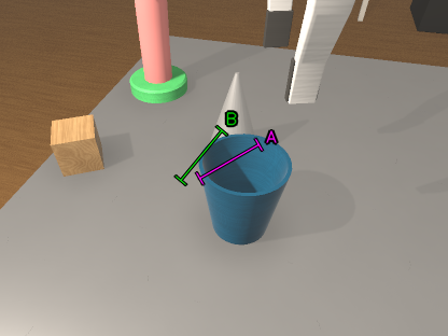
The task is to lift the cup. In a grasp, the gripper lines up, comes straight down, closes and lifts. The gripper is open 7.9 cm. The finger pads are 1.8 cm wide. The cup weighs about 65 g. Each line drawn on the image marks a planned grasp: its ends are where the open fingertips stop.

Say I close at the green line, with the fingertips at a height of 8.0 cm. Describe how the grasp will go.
It slips out as the fingers close.
